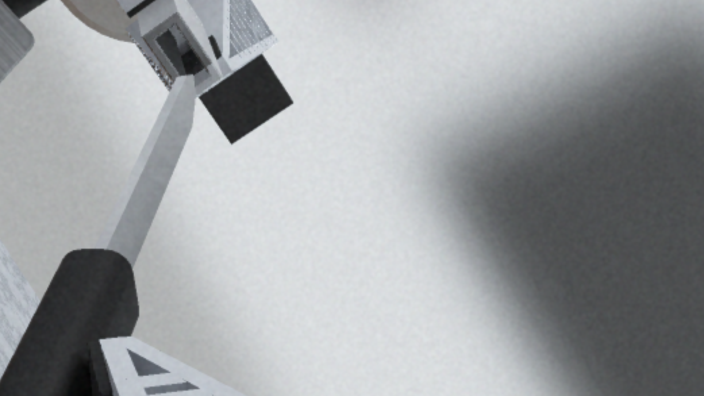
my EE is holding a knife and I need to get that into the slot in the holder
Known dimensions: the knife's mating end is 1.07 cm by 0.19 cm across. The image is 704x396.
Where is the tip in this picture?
(192, 85)

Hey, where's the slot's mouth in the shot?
(183, 58)

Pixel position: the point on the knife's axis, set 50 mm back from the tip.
(137, 207)

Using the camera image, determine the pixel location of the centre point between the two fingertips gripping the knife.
(25, 392)

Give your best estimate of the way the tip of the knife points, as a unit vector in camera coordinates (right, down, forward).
[0.22, -0.58, 0.78]

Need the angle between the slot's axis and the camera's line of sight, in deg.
16.3°

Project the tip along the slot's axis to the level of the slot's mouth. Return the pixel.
(184, 57)

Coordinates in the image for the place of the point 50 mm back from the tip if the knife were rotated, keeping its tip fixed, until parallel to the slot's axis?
(218, 174)

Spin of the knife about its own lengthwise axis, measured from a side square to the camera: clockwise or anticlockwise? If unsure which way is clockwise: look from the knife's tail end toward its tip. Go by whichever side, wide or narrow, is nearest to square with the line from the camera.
anticlockwise

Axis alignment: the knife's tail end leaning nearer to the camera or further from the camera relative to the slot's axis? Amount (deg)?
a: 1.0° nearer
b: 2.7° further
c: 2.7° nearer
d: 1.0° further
b

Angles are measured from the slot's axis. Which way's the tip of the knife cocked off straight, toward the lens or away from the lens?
Toward

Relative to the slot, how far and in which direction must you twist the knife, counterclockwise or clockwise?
Twist it 27.6° counterclockwise.

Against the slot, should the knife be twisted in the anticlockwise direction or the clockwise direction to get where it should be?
anticlockwise

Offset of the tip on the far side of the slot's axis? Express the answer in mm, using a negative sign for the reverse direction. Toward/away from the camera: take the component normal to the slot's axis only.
-0.2
